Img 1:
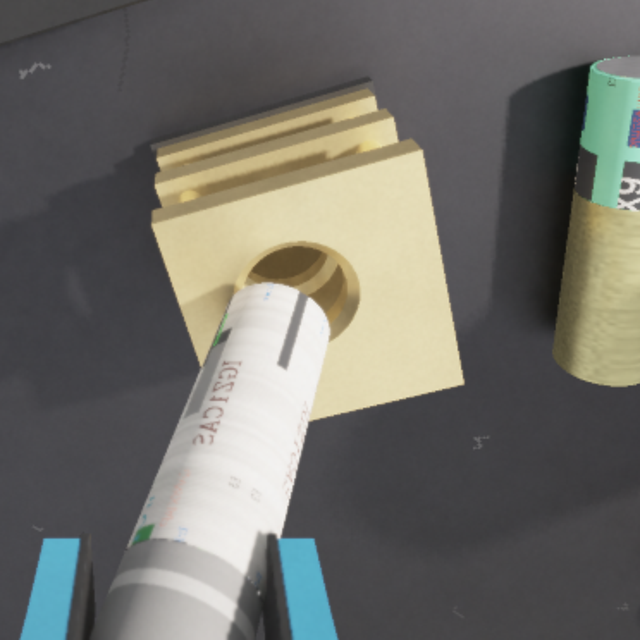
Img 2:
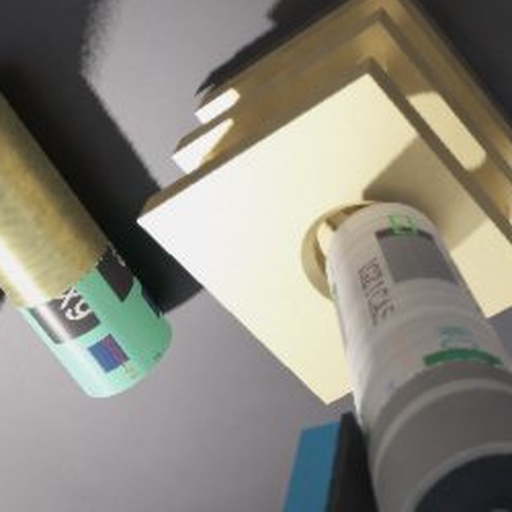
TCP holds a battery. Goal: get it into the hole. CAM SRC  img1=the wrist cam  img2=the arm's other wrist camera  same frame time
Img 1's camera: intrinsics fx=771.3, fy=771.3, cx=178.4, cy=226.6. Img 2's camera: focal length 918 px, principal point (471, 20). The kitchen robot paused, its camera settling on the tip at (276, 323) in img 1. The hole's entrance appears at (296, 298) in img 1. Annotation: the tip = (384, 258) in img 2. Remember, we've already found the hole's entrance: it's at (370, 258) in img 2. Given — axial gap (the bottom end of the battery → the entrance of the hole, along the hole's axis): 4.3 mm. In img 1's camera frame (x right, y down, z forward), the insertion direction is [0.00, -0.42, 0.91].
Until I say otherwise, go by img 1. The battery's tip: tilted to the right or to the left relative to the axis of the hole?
Right

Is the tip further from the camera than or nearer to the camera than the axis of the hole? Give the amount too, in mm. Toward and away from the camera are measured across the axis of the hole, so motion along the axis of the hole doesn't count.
Further, 1.4 mm

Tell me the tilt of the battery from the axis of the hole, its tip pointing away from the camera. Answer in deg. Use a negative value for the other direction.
-6

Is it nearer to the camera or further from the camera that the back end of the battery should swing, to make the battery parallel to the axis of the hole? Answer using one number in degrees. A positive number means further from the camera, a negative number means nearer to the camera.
-6
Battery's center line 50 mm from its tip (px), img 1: (190, 587)
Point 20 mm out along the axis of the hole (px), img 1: (314, 363)
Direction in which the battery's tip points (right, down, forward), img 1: [0.31, -0.56, 0.77]
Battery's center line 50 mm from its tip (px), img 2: (456, 443)
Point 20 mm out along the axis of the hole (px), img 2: (356, 350)
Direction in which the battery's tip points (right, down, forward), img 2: [-0.24, -0.14, 0.96]
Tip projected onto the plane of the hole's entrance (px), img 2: (387, 240)
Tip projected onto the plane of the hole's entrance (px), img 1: (274, 310)
